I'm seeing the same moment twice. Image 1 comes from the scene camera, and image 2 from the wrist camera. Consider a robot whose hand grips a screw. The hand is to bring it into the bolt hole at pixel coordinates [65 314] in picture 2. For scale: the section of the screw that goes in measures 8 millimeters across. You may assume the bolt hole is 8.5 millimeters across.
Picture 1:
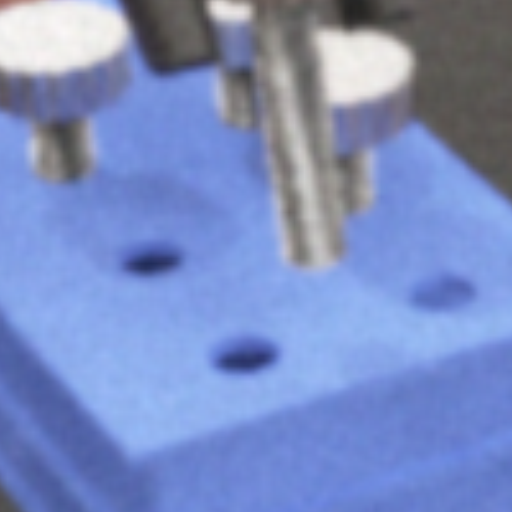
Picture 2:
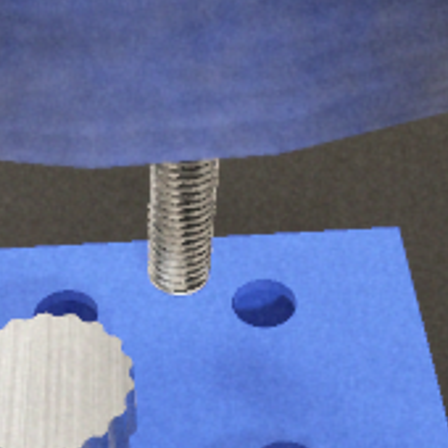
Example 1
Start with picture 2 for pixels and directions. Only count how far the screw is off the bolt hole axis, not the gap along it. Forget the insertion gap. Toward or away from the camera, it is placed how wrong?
Too much toward the camera
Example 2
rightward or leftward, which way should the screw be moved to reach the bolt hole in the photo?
leftward
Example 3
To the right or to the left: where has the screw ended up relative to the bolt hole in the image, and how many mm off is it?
To the right, 15 mm
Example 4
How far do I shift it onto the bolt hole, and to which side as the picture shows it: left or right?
15 mm to the left
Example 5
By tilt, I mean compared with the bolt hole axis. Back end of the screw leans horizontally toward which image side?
Right
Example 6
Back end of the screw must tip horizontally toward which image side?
Left
